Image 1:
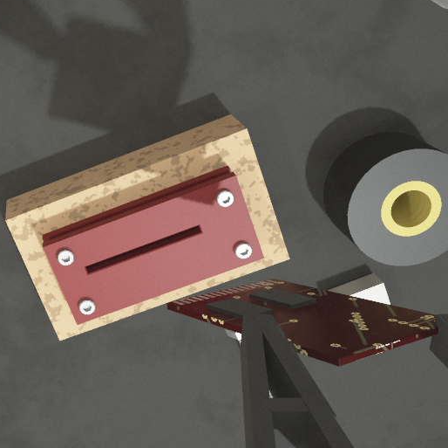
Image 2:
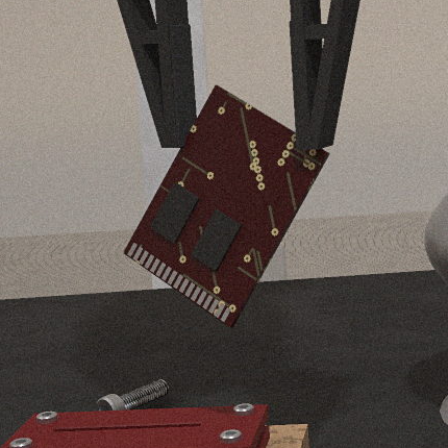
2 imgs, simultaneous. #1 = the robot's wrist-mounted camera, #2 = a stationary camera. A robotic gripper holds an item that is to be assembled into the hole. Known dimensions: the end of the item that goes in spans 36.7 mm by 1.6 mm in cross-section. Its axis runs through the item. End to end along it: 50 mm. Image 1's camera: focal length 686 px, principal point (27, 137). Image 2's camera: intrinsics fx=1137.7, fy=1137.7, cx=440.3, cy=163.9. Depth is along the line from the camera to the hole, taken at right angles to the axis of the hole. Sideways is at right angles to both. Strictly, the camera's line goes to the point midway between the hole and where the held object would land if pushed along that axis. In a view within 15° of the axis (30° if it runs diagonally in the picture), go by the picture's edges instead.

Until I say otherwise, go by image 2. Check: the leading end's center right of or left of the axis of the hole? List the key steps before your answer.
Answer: Leading end at (176, 289), hole at (127, 426)
Gap along the axis ≈ 35.8 mm
Pushed straight in, it lands at (186, 425)
Its miss has a component of 59.6 px right
Scale that way ≈ 4.02 px/mm
Offset = 59.6 / 4.02 = 14.8 mm
Answer: right

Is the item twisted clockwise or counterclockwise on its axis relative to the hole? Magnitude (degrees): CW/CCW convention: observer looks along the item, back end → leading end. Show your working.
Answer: Across its leading end, its midline runs from (124, 253) to (231, 328)
Matched to the hole, that would run from (112, 254) to (240, 324)
So it's rolled about 22° clockwise
Answer: 22° clockwise

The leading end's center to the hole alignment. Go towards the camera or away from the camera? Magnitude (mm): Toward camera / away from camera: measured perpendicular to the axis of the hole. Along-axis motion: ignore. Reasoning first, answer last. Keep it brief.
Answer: Image 2: leading end at (176, 289), hole at (127, 426)
Image 1: leading end at (222, 293), hole at (143, 250)
Let g be the gap along the axis, d the offset away from image 2's camera, and s the offset to the right in image 2
s ≈ 14.8 mm
In image 2 it looks 32.0 mm out along the axis: 0.94 g + 0.34 d - 0.01 s = 32.0
In image 1 it looks 16.9 mm out along the axis: 0.46 g - 0.85 d - 0.25 s = 16.9
Solving: g = 35.9 mm, d = -4.8 mm
Answer: 4.8 mm away

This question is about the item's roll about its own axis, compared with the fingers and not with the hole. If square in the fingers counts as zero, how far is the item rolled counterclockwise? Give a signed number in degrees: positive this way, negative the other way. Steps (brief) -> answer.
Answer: Across its leading end, its midline runs from (124, 253) to (231, 328)
Square in the fingers, that would run from (127, 253) to (228, 328)
So it's rolled about 4° counterclockwise
Answer: 4

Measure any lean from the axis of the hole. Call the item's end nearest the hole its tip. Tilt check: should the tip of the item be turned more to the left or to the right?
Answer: right

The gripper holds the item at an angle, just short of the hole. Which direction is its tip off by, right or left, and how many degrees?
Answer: Left, 32 degrees
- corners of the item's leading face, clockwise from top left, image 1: (166, 302), (273, 278), (273, 284), (166, 309)
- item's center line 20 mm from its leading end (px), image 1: (283, 309)
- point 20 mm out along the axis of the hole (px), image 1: (154, 281)
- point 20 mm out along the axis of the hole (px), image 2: (121, 351)
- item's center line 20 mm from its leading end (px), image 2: (214, 221)
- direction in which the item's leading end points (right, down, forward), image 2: [-0.49, 0.87, 0.05]
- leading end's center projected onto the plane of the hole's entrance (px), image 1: (191, 234)
